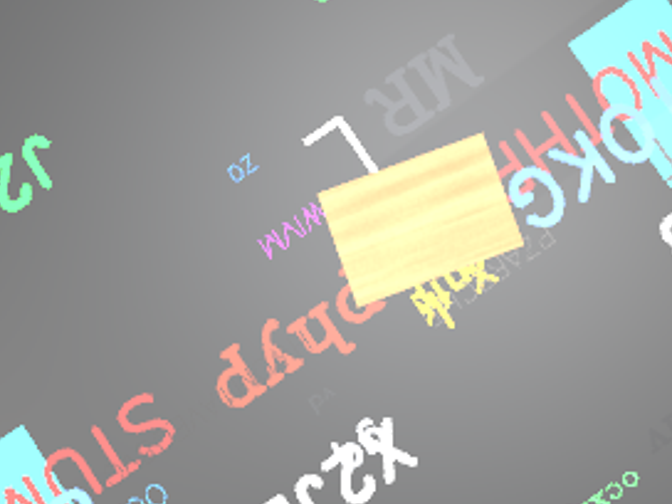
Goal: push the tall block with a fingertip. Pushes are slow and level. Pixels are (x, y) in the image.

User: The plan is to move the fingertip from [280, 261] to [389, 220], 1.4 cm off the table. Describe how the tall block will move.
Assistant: It slides along with almost no turn.
